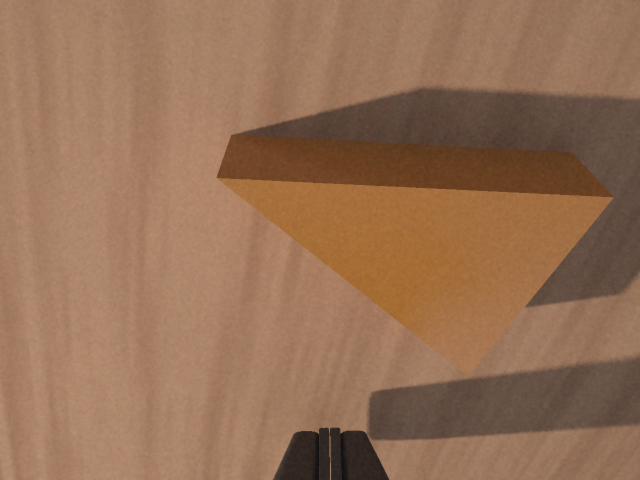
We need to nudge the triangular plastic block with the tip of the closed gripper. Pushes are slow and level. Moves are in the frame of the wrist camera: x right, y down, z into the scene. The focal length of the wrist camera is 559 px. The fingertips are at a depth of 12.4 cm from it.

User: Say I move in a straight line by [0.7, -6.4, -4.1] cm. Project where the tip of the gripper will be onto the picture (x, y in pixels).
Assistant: [379, 126]

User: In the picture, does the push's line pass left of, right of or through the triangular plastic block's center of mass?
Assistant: Left of it

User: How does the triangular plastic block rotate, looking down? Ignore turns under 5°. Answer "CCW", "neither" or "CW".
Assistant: CW
